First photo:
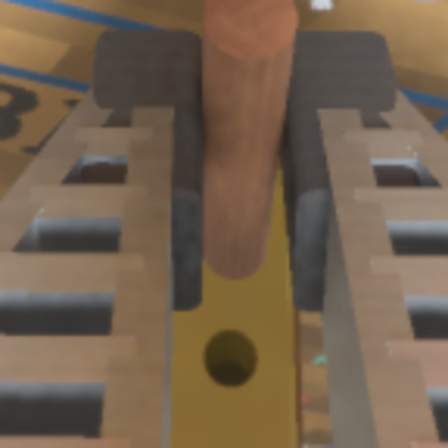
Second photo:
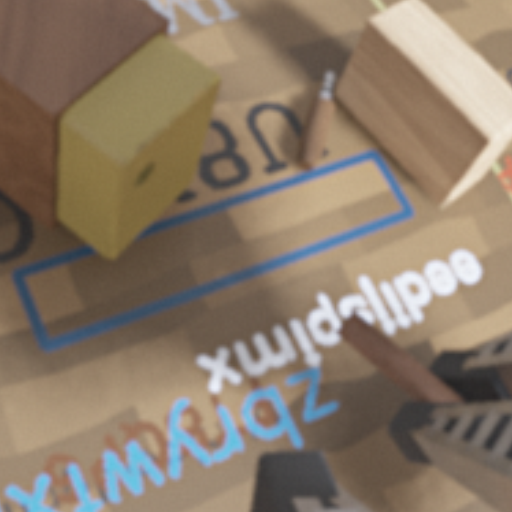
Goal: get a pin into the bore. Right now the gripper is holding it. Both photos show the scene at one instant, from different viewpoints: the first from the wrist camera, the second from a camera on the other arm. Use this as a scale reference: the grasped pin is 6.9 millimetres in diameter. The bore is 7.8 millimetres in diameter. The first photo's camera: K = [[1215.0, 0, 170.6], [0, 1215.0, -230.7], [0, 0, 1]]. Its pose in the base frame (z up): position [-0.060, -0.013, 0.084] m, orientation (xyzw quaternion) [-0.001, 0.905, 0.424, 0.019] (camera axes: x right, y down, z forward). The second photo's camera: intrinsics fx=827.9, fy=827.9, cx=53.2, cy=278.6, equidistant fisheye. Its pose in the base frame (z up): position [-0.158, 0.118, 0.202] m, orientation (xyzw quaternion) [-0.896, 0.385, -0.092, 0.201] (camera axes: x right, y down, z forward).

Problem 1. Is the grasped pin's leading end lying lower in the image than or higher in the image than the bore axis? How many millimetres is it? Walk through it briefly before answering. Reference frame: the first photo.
Tip at (233, 245), bore at (230, 358)
Gap along the axis ≈ 57.9 mm
Pushed straight in, it lands at (223, 384)
Its miss has a component of 26.2 px down in the image
Scale that way ≈ 7.63 px/mm
Offset = 26.2 / 7.63 = 3.4 mm
=> 3.4 mm lower
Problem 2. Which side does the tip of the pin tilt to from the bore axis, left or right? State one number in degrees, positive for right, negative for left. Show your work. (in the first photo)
Tip at (233, 245)
30 mm back along its center line: (242, 127)
If it were straight, that would be at (242, 127)
The difference has a component of 0.0 px left
At about 11.65 px/mm, that's 0.0 / 11.65 = 0.0 mm
Its back end leans asin(0.0 / 30) = 0° that way
=> 0
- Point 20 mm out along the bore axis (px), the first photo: (233, 317)
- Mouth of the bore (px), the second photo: (144, 175)
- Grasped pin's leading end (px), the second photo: (343, 320)
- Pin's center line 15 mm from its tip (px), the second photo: (394, 363)
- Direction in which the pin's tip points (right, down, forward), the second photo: [-0.73, -0.62, 0.29]
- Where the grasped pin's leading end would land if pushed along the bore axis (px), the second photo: (148, 164)
